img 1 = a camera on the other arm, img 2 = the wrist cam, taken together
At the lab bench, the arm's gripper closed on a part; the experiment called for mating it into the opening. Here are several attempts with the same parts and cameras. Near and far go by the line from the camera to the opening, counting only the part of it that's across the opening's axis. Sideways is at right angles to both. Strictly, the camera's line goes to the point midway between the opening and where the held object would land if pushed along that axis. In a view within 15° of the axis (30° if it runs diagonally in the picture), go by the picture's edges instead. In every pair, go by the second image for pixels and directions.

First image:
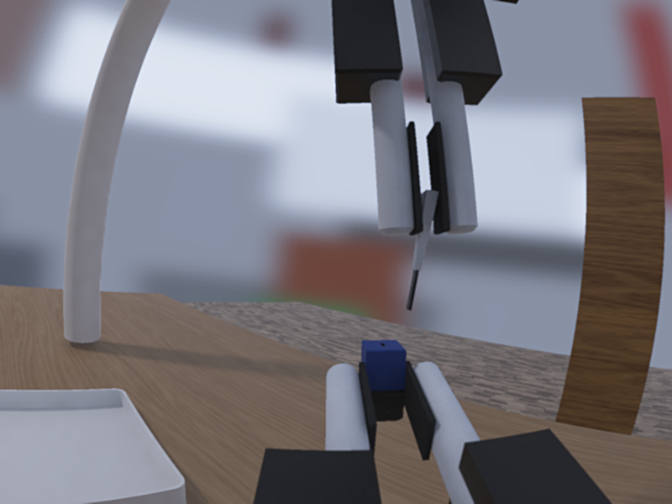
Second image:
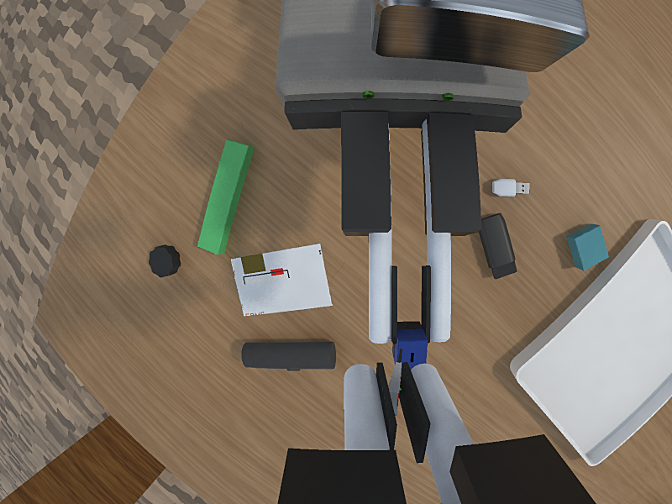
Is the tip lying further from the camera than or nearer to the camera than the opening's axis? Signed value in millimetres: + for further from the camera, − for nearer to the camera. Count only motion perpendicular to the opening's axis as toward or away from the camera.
-9.3
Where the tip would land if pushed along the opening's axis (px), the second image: [397, 340]
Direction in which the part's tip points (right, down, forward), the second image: [0.23, -0.15, 0.96]

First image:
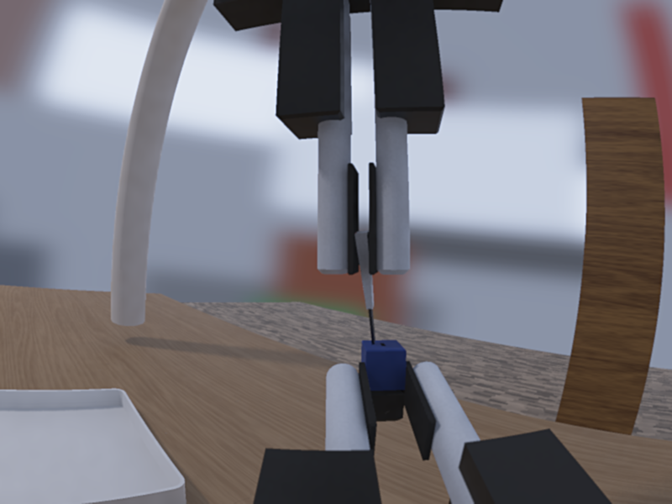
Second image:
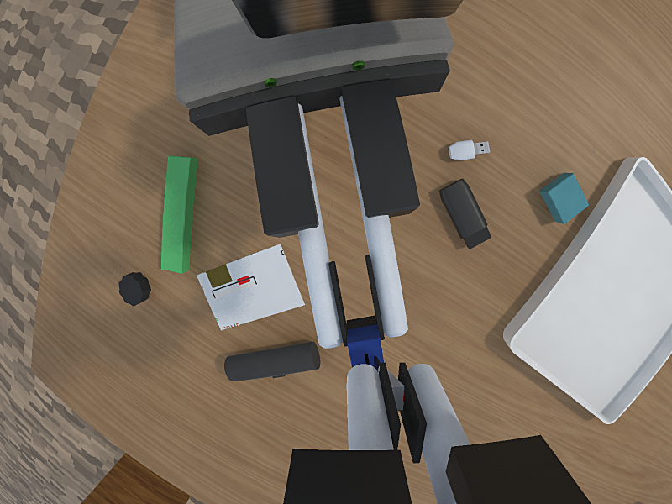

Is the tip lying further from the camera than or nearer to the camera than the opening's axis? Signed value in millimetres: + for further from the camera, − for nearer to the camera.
+1.1

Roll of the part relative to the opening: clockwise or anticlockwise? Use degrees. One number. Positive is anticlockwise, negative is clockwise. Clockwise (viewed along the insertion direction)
-12
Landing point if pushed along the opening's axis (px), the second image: [374, 360]
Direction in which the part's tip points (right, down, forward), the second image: [-0.09, -0.03, 1.00]

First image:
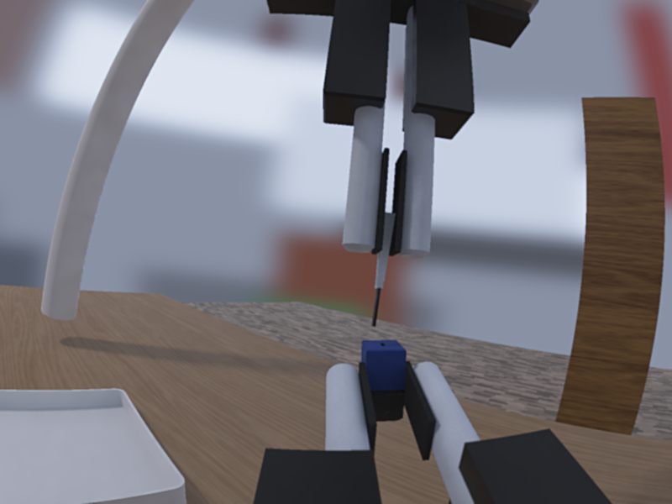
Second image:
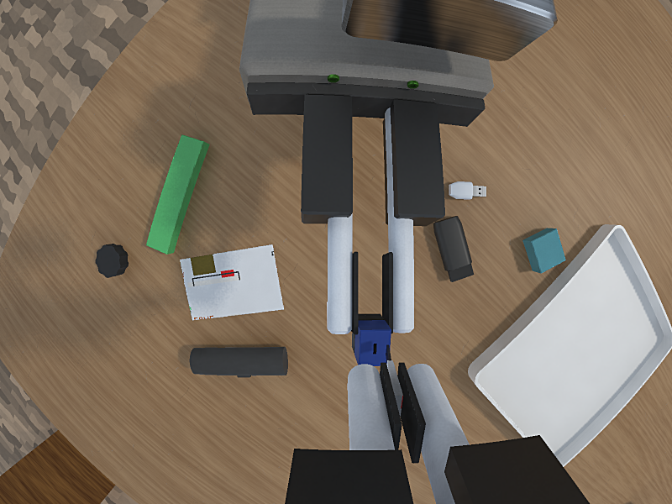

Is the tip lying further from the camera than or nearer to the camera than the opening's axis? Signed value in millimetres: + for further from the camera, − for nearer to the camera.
-0.2

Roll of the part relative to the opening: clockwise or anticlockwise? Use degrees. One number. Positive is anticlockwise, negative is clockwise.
-1
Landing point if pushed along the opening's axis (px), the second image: [383, 343]
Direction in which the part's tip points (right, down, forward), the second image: [0.05, -0.22, 0.97]
